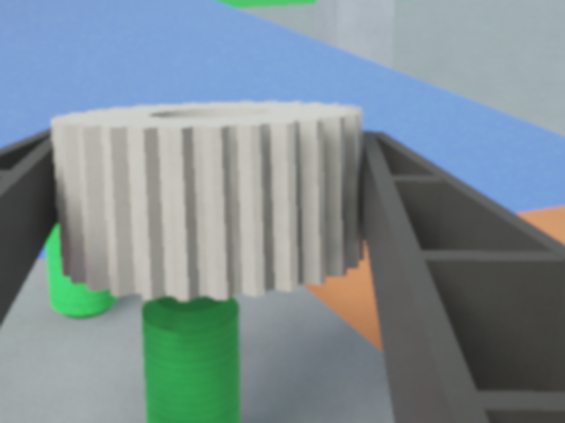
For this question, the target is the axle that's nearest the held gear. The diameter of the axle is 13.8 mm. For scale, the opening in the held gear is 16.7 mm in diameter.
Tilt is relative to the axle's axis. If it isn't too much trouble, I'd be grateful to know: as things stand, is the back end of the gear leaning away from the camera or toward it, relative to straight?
Away

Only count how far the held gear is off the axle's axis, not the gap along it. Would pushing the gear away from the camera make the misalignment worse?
Yes

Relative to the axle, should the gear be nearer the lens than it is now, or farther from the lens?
Nearer

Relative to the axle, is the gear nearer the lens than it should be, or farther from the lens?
Farther

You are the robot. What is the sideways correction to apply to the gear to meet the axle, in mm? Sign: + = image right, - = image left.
-3.6 mm

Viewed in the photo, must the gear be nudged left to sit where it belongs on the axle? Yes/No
Yes

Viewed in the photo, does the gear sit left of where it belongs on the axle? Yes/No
No
